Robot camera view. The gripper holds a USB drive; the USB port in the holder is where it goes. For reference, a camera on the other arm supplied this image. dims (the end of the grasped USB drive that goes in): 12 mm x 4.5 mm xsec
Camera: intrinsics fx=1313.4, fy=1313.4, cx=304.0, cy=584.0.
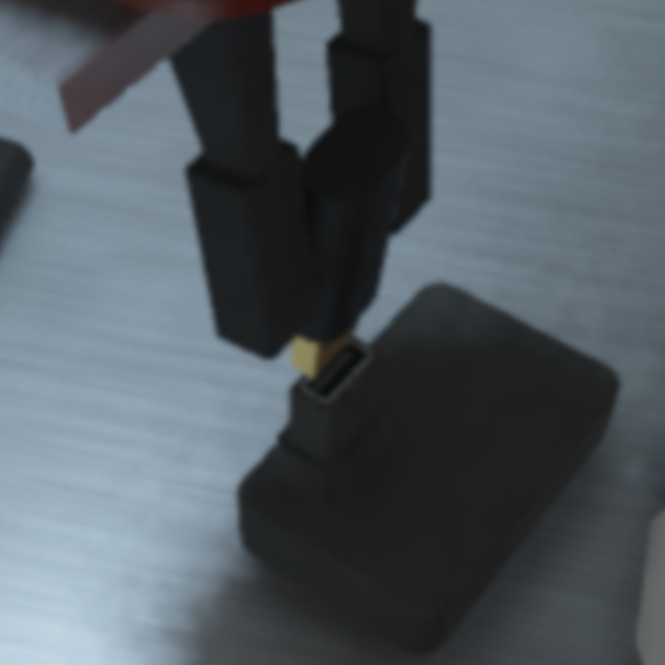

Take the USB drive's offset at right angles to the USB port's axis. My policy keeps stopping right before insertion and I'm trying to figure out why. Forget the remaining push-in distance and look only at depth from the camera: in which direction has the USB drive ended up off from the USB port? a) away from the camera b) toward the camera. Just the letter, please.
b
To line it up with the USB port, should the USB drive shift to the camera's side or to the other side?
the other side
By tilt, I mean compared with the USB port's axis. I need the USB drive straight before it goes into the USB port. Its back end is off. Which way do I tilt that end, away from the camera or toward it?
Away from the camera.
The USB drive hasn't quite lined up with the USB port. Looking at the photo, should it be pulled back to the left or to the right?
It should be pulled back to the right.
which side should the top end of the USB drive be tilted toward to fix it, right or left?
left
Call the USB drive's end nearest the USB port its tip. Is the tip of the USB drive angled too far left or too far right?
Too far left
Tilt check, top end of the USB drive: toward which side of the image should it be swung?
Left
